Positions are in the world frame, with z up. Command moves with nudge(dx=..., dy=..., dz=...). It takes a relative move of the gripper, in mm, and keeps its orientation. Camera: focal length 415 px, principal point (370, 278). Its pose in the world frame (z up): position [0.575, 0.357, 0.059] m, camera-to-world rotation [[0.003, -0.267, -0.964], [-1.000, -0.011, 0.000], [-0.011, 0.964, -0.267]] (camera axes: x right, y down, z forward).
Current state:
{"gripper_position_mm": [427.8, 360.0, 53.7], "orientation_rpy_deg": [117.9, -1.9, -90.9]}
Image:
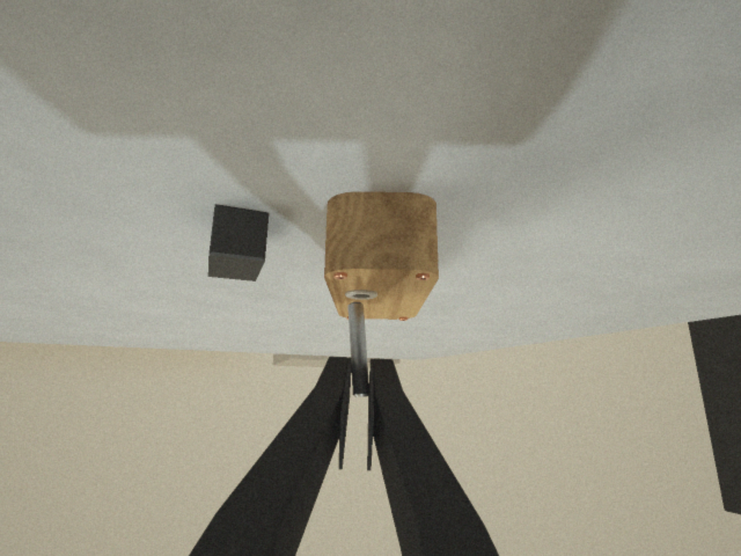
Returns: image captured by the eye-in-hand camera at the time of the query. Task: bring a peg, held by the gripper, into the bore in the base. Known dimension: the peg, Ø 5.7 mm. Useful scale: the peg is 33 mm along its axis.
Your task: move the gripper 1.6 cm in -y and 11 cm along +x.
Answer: nudge(dx=110.0, dy=-16.0, dz=0.0)
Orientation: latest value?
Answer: [117.9, -1.9, -90.9]
